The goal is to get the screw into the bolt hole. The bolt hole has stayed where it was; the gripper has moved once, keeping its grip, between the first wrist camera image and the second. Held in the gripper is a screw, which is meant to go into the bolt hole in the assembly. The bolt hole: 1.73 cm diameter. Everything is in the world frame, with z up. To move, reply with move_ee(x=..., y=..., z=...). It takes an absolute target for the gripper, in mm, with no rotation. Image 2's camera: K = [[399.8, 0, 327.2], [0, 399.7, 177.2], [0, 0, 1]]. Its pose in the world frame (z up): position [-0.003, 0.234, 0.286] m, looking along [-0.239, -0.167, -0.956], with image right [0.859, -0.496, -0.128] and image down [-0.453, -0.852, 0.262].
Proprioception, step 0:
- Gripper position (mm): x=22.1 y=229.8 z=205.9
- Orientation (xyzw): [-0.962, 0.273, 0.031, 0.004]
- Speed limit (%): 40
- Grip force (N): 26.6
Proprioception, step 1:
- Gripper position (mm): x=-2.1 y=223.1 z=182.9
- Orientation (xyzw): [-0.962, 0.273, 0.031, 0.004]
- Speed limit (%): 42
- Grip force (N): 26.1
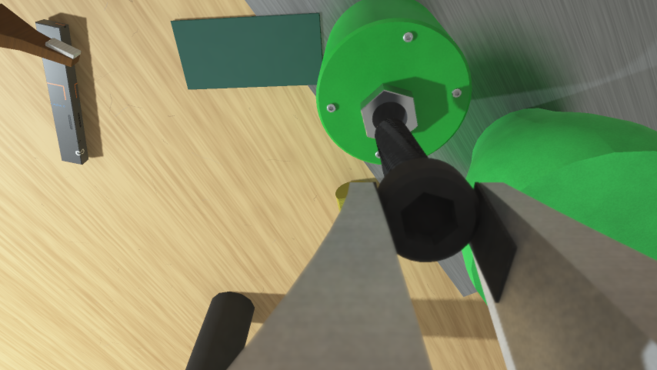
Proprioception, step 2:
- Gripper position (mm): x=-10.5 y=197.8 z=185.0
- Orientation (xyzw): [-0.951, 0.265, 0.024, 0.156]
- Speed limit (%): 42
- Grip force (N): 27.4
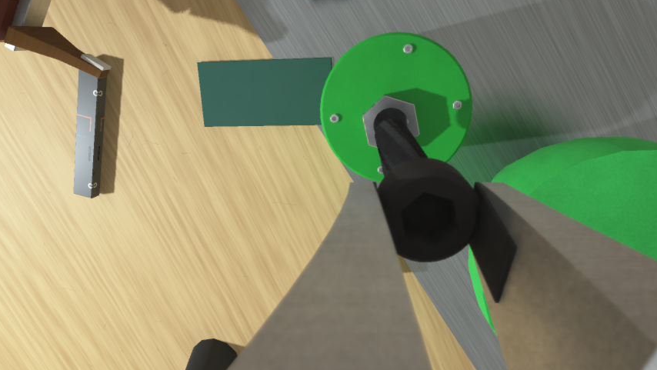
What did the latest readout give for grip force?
27.4 N

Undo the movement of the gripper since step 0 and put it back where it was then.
move_ee(x=22.1, y=229.8, z=205.9)

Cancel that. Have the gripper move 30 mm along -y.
move_ee(x=-10.5, y=167.8, z=185.0)
